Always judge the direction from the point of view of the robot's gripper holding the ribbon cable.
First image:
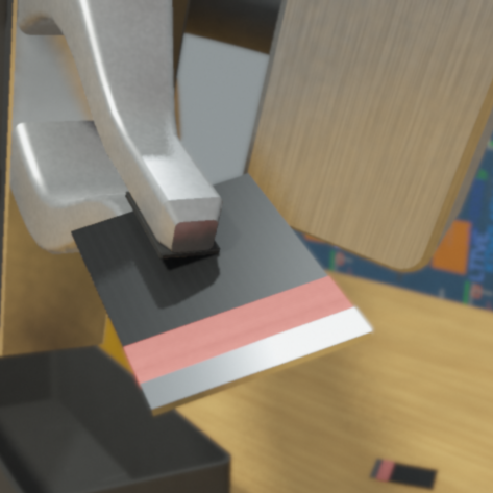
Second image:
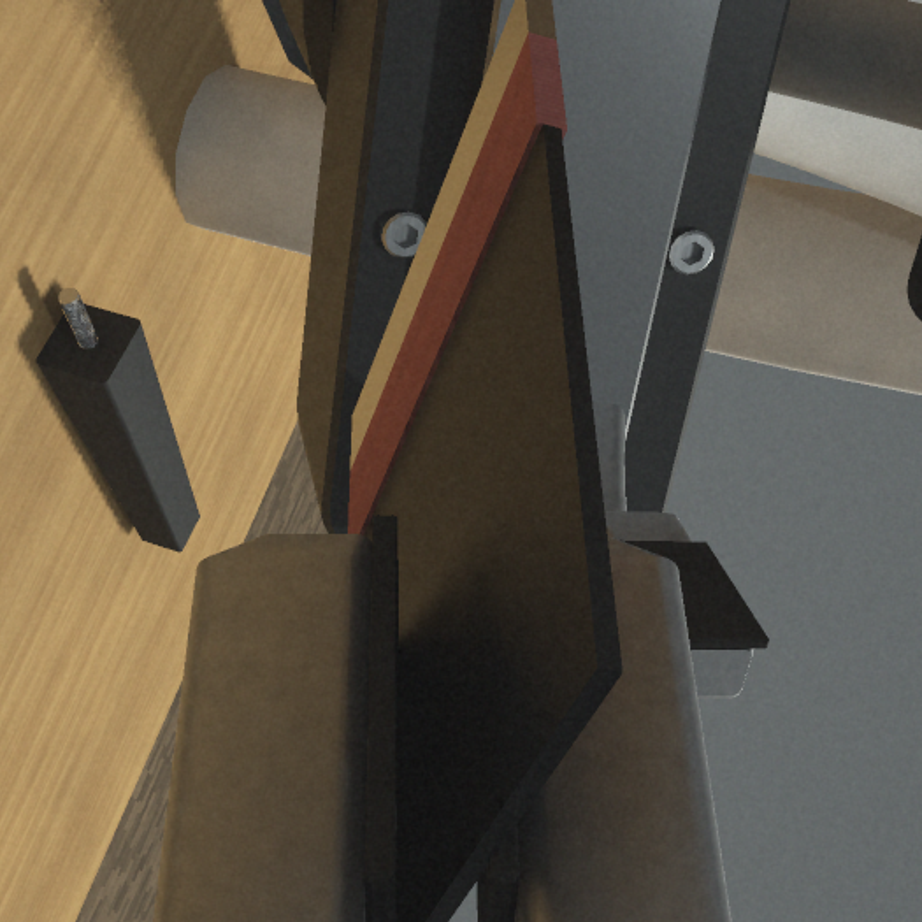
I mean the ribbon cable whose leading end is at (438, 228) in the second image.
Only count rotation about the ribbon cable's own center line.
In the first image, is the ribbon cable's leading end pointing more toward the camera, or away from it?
toward

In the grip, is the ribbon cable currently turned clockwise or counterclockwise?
clockwise

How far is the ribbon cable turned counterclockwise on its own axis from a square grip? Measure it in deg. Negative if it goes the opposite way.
-17.0
